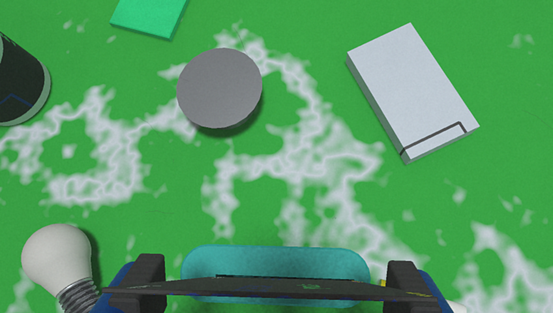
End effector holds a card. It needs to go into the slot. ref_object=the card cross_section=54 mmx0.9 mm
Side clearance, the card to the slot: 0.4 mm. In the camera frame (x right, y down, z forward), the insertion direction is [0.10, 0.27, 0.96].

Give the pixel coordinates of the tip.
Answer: (281, 280)

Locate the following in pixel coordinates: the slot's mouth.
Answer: (283, 279)

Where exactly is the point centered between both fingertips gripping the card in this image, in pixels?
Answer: (275, 283)

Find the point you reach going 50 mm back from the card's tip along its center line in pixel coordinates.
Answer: (276, 285)

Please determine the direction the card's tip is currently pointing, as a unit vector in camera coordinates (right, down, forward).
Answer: [0.04, 0.27, 0.96]

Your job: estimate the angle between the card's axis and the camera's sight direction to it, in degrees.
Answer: 2°

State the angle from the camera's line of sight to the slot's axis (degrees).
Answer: 5°

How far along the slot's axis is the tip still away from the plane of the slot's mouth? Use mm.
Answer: Can't tell exactly from nearly end-on: roughly 3 to 20 mm. A look from the side would help.

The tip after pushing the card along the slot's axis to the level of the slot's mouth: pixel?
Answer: (284, 279)

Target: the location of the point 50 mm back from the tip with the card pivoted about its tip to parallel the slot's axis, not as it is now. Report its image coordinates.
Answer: (263, 285)

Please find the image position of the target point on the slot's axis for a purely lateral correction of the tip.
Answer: (281, 279)

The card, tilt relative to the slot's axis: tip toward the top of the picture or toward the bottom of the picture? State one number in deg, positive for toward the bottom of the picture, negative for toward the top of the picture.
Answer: 0

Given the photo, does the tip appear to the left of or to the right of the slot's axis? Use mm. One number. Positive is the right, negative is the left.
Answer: 0.2

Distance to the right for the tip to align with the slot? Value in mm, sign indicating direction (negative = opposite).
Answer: -0.2

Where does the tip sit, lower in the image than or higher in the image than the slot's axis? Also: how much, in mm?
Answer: Lower, 0.1 mm

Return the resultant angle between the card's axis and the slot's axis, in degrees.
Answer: 4°
